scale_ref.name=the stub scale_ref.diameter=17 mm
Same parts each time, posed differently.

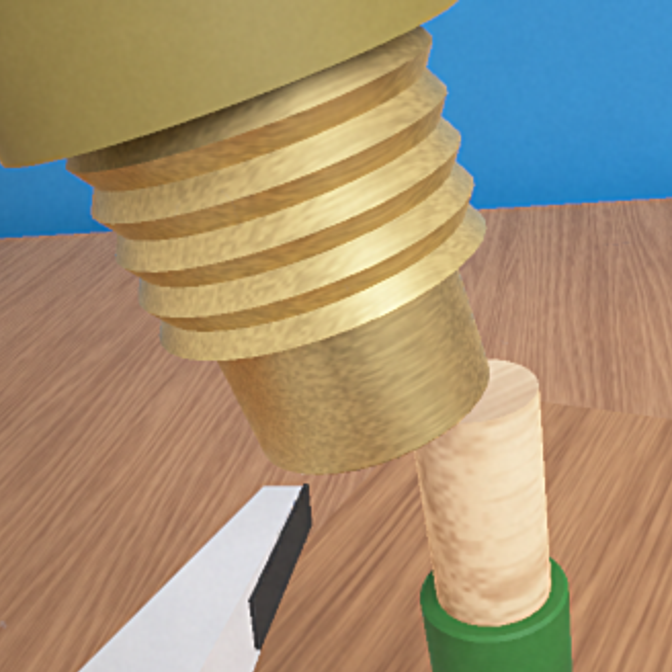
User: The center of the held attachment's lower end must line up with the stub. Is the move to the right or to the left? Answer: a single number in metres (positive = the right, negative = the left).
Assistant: 0.0118
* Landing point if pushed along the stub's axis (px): (381,435)

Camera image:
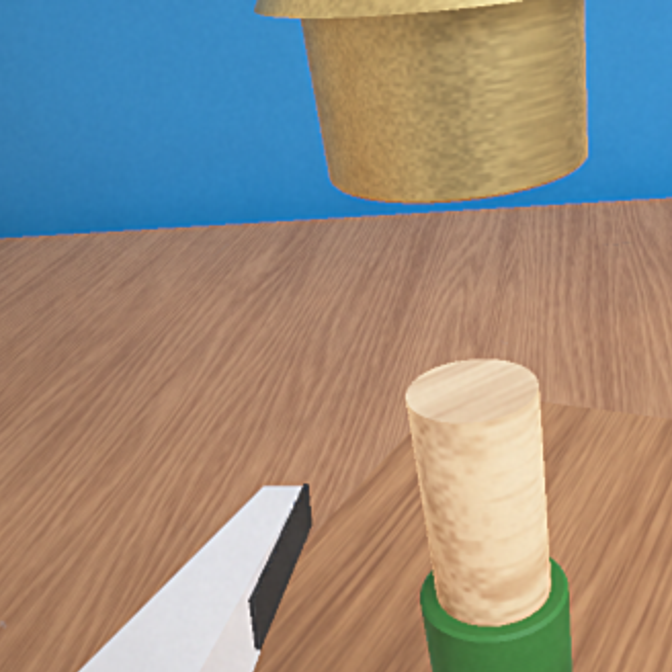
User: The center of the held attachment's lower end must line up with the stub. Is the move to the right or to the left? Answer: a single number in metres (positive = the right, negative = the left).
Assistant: -0.0012
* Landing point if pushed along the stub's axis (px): (482,395)
